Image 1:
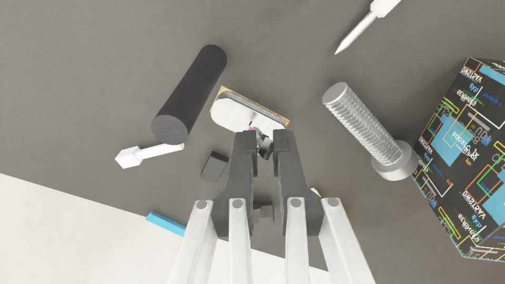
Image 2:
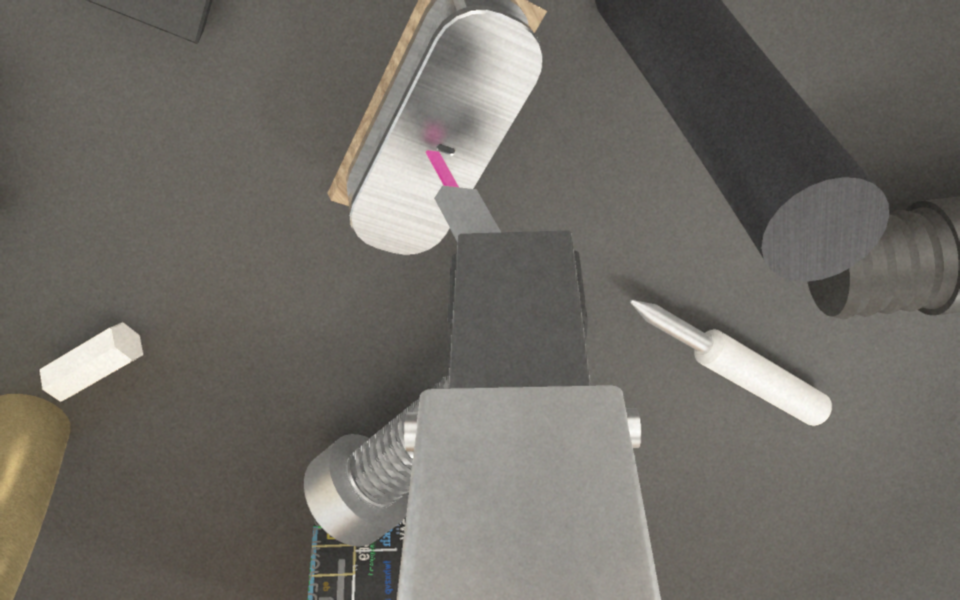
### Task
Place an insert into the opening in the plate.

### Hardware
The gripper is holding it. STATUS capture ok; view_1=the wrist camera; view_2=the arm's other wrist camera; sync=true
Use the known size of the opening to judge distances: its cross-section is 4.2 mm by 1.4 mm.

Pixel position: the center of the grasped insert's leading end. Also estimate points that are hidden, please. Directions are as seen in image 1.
(249, 128)

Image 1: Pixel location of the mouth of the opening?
(250, 123)

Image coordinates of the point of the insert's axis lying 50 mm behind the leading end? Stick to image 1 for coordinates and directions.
(268, 149)

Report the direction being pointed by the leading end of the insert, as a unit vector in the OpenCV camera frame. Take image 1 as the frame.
[-0.22, -0.29, 0.93]

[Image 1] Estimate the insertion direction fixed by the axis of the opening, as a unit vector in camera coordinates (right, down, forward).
[0.02, -0.53, 0.85]

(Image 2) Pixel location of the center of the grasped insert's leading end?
(432, 152)

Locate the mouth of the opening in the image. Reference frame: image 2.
(446, 149)

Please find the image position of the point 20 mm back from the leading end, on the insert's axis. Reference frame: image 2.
(471, 222)

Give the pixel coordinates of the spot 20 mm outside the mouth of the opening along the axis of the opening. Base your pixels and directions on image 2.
(461, 204)

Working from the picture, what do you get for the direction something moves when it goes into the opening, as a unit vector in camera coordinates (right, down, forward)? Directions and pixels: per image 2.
[-0.18, -0.67, 0.72]

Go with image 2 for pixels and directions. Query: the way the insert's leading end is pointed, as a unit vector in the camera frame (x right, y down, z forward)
[-0.41, -0.77, 0.48]

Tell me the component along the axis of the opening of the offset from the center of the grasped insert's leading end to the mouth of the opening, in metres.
0.0018 m

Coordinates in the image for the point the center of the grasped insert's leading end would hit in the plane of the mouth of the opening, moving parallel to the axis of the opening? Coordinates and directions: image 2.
(431, 147)

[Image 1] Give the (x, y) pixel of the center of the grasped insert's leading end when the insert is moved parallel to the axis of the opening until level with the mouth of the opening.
(249, 127)

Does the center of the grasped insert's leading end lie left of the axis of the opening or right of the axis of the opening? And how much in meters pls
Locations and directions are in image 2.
Left, 0.0029 m

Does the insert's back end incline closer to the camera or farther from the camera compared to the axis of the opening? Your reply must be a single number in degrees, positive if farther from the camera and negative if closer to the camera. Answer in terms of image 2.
17

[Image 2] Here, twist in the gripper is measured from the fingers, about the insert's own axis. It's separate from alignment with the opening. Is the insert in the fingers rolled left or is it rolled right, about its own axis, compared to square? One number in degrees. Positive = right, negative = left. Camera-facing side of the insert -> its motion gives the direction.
29

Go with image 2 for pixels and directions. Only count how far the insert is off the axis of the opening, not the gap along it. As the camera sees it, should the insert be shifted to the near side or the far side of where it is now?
the far side

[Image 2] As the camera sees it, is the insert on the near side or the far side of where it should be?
the near side

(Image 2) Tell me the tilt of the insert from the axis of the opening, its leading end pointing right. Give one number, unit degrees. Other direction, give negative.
-11

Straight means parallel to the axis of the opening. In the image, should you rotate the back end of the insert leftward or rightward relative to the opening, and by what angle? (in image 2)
Leftward, 11°

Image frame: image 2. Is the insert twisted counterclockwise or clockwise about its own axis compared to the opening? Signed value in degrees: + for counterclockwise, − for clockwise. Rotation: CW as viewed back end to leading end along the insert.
0

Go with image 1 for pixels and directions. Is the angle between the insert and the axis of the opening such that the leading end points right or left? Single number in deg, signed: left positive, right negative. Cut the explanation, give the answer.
13

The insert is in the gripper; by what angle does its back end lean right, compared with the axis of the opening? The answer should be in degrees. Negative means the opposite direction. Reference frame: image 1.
13
